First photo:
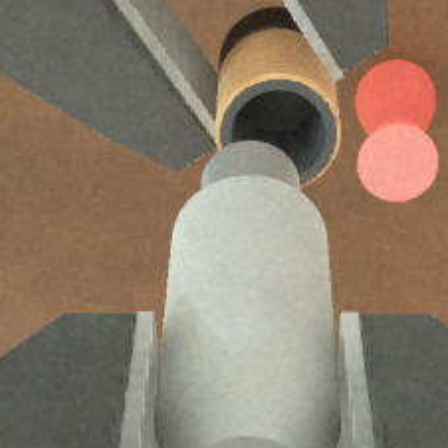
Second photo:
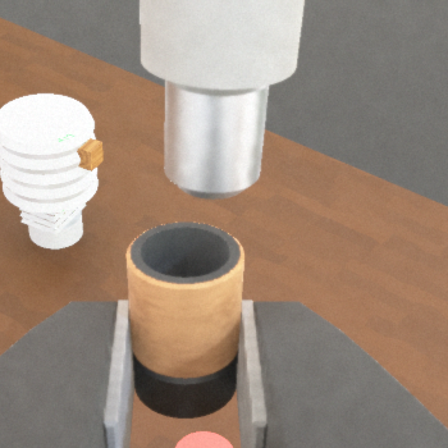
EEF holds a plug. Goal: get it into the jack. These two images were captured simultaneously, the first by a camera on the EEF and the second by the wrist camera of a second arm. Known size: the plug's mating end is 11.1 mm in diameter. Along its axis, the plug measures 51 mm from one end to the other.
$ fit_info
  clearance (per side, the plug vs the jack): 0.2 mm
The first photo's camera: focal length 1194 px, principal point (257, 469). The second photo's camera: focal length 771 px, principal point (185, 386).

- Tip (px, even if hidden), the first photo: (250, 178)
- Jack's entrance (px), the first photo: (278, 136)
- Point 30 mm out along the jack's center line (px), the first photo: (283, 263)
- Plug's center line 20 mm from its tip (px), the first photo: (249, 276)
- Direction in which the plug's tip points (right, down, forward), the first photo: [0.00, -0.68, 0.73]
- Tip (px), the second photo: (211, 183)
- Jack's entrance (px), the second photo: (185, 251)
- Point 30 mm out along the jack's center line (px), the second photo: (185, 0)
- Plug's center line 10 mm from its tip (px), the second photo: (216, 98)
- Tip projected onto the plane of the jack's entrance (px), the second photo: (209, 258)
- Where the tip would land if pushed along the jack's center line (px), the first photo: (250, 139)
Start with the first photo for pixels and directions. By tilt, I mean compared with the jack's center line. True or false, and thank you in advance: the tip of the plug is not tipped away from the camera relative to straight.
True
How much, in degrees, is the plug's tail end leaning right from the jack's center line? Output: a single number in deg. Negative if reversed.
0
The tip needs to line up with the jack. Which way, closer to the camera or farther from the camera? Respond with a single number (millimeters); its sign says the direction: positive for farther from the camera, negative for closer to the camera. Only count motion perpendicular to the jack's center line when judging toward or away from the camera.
-0.3
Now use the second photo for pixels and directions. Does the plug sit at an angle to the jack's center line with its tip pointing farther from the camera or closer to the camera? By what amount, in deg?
2 deg closer
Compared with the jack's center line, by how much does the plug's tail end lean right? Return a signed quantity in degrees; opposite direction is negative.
+2
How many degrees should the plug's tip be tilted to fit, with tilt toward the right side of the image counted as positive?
2°
